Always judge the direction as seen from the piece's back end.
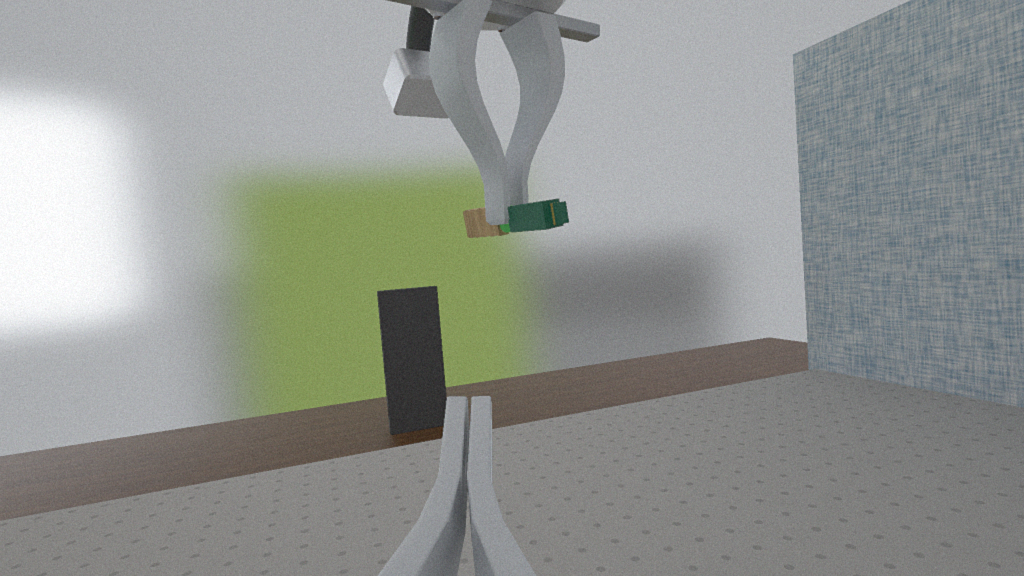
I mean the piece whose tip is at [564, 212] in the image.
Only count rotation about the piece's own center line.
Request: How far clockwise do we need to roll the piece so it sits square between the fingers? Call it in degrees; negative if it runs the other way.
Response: -9
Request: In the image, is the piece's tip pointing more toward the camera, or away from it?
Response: toward
